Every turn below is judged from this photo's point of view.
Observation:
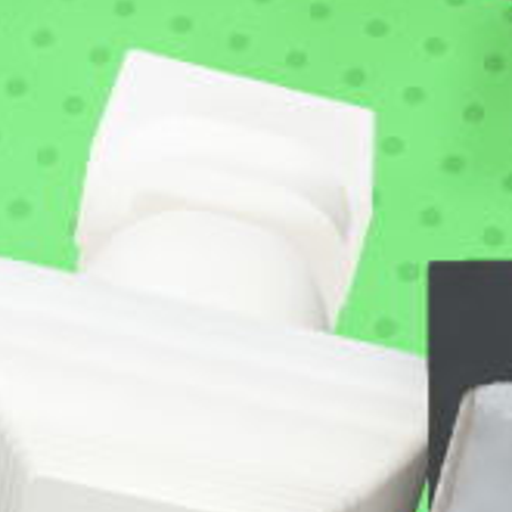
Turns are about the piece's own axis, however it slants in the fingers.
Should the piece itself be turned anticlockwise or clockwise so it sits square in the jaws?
anticlockwise
